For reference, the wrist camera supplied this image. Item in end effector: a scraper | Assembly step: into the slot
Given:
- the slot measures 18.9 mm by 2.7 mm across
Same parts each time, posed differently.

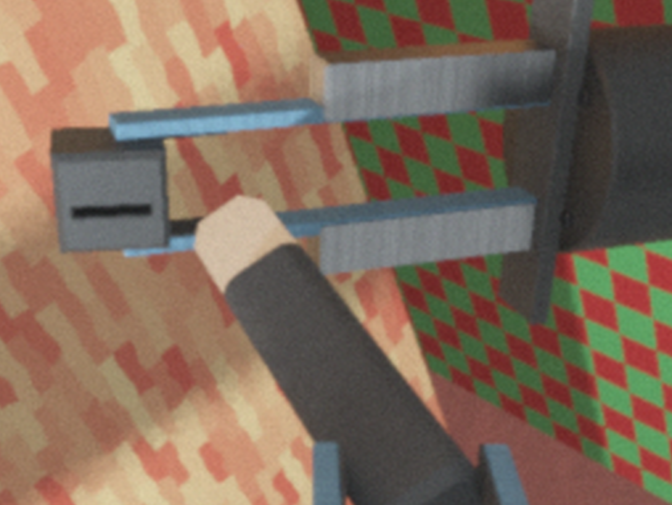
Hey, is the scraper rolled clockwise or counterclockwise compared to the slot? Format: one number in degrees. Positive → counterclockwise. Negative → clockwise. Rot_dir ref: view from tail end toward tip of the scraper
31

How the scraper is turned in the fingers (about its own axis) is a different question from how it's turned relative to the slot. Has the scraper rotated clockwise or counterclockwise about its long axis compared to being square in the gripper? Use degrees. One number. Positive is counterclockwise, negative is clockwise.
29

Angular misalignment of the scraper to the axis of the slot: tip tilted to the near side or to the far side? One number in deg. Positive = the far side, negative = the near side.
-6
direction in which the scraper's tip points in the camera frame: [-0.36, -0.57, 0.74]
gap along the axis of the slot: 30.1 mm

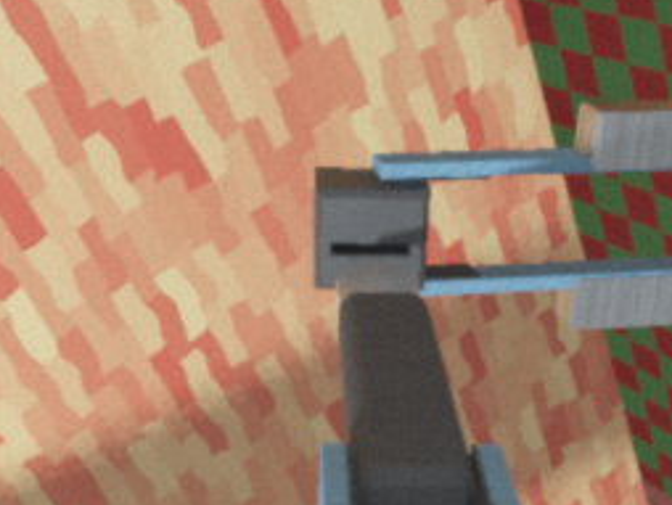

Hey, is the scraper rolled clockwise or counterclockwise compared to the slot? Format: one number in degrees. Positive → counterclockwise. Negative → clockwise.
0

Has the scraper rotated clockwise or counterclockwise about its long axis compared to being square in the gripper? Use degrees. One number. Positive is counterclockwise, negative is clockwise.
0

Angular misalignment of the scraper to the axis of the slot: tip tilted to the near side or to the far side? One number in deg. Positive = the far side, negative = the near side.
0
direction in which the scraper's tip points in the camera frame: [-0.02, -0.47, 0.88]
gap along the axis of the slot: 11.7 mm

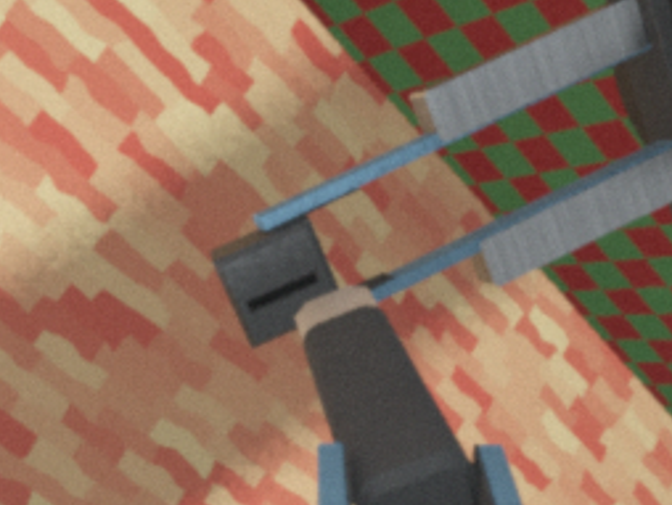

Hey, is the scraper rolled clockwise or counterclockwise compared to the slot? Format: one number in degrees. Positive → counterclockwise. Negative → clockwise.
-1

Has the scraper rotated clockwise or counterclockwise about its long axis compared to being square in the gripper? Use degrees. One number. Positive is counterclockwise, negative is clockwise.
22

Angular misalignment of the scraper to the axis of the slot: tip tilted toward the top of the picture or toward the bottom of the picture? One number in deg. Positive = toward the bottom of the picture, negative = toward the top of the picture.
-6
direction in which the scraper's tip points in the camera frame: [-0.12, -0.40, 0.91]

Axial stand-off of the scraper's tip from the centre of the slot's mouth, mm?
Hard to tell when looking along the axis: probably 8 to 38 mm. A side view would settle it.

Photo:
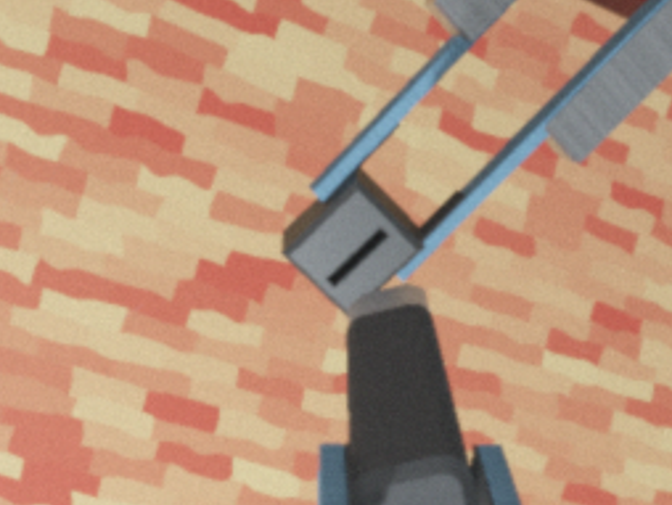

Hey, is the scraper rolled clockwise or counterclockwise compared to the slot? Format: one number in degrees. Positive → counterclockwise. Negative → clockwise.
-30

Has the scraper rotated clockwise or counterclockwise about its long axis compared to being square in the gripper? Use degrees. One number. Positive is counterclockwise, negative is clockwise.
16

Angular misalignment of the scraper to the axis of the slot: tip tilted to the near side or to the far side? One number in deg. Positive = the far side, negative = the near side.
2
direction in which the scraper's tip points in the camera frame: [0.01, -0.41, 0.91]
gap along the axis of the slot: 27.0 mm

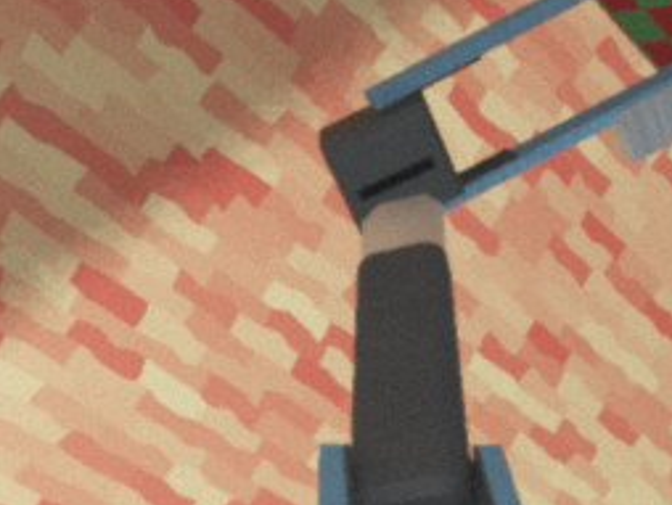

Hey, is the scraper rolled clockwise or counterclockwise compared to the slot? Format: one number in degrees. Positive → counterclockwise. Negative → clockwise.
-10

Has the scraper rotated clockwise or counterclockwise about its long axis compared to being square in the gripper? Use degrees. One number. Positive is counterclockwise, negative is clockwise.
17

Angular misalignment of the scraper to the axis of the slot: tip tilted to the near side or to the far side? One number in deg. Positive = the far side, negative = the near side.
-8
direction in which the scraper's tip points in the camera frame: [0.04, -0.61, 0.79]
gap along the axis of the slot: 18.6 mm

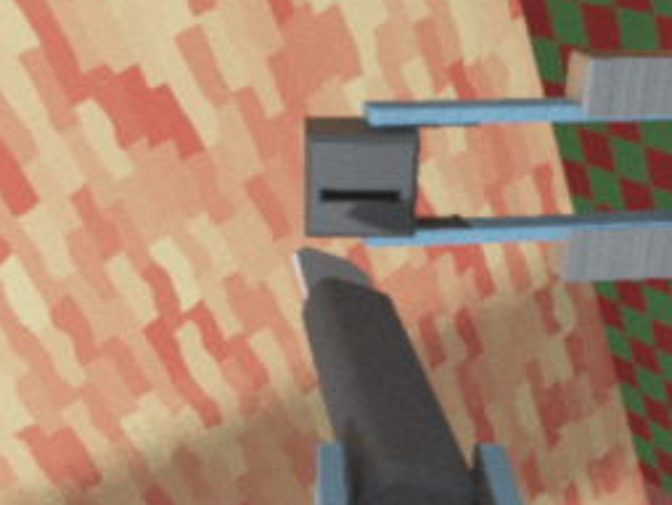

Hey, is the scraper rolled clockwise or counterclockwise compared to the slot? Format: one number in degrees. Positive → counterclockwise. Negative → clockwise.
-19

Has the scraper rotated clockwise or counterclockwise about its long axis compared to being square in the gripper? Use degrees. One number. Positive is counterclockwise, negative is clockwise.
-19

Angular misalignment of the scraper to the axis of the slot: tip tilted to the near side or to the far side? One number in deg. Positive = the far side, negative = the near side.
-3
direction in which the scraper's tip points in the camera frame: [-0.12, -0.49, 0.86]
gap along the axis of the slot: 17.4 mm

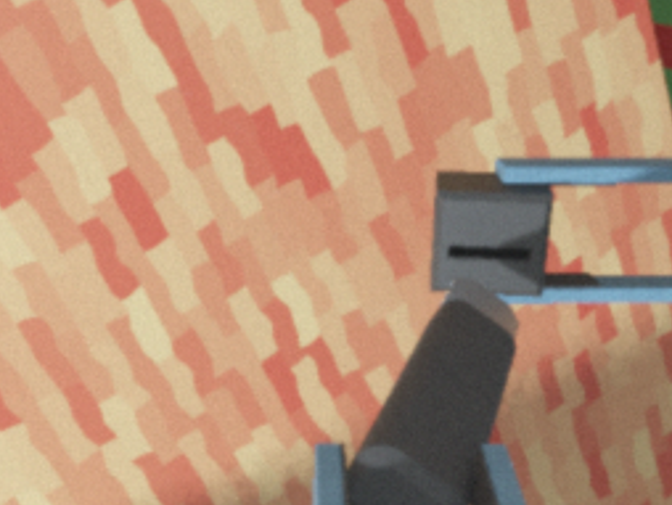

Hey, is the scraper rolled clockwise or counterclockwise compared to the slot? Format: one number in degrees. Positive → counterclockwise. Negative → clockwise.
-31

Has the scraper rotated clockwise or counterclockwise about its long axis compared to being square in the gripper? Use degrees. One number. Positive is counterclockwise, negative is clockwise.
-31

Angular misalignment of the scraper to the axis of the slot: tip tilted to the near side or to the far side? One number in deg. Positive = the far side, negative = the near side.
4
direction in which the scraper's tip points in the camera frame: [0.26, -0.40, 0.88]
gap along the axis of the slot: 12.0 mm

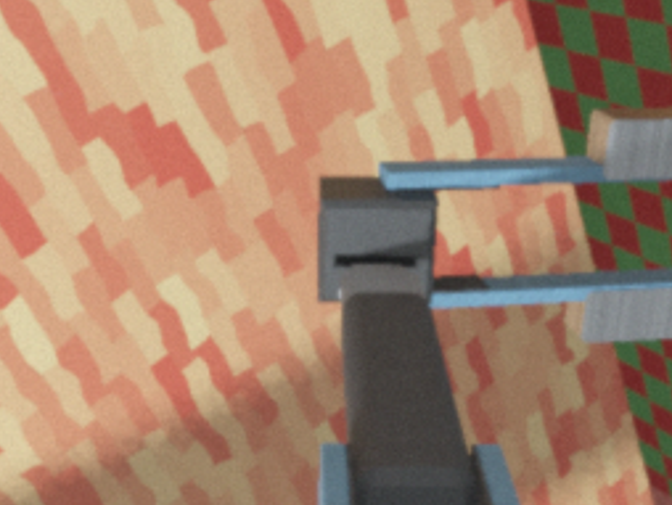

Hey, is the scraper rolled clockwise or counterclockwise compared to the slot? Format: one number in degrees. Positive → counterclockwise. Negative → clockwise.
0

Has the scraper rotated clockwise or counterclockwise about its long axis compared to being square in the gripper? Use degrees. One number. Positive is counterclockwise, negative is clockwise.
0

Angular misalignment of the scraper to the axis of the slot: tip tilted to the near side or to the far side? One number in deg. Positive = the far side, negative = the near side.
0
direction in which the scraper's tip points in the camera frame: [-0.01, -0.47, 0.88]
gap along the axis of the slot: 3.0 mm
